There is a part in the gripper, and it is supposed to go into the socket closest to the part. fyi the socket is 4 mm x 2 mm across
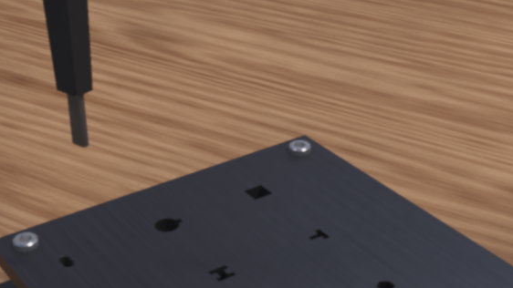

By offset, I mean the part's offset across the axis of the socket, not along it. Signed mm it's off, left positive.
-5.0 mm
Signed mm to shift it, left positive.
5.0 mm
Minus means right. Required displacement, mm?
5.0 mm
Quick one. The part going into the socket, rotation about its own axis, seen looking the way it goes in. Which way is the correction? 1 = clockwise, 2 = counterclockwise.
1
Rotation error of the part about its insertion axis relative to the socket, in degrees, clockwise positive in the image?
-18
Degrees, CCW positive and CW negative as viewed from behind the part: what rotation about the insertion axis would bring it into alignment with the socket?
-18°
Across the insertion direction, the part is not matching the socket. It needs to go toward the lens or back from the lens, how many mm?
Back from the lens, 2.8 mm.
